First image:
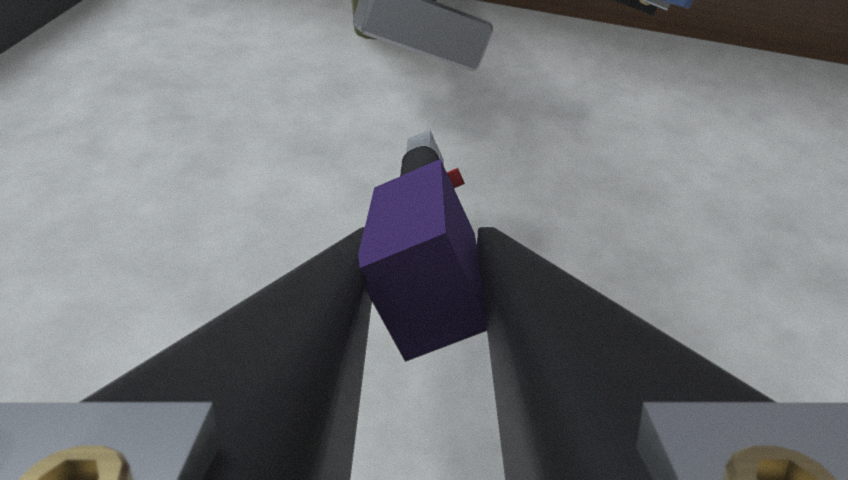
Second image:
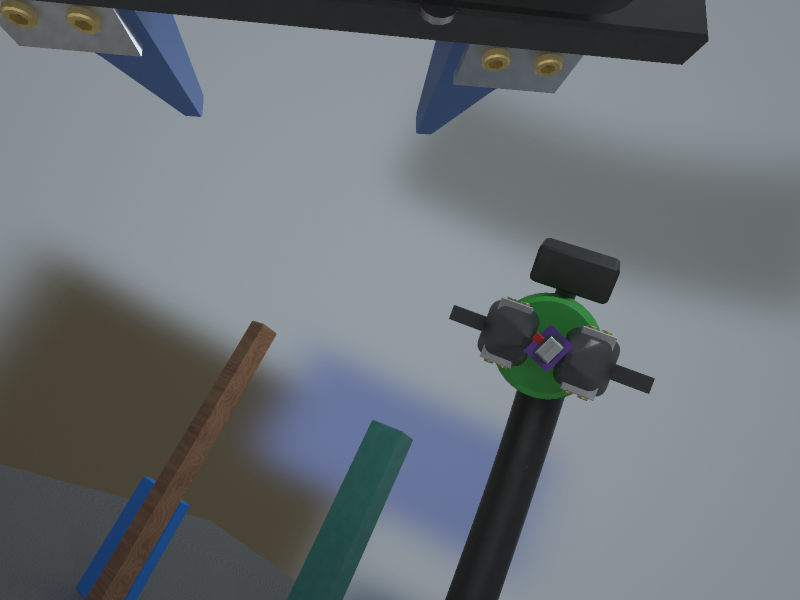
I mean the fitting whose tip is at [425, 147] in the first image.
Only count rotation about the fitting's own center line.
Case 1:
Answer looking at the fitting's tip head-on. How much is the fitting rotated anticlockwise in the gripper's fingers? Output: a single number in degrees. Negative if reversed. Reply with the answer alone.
-24
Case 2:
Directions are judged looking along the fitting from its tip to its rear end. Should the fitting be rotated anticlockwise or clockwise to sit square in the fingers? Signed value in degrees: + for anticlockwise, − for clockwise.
24
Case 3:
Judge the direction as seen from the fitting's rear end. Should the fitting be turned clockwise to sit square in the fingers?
yes
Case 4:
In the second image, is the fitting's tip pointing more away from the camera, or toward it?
toward
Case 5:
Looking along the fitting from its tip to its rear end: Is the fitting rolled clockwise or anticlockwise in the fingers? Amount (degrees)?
clockwise, 24 degrees
